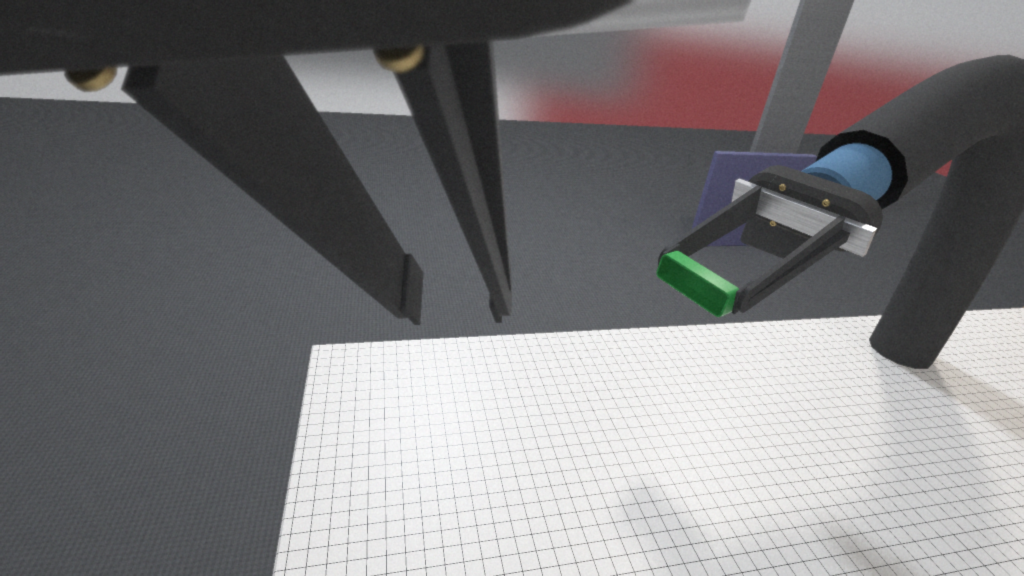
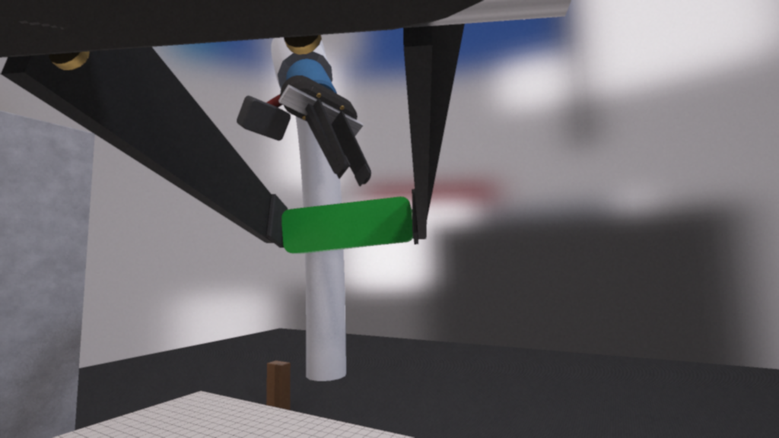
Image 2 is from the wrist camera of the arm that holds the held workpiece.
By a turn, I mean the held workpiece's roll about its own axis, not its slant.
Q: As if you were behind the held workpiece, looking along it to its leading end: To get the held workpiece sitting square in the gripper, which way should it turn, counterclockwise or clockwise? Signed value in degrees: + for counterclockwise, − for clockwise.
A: -4
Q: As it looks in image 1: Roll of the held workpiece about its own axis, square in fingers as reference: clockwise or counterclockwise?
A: Clockwise
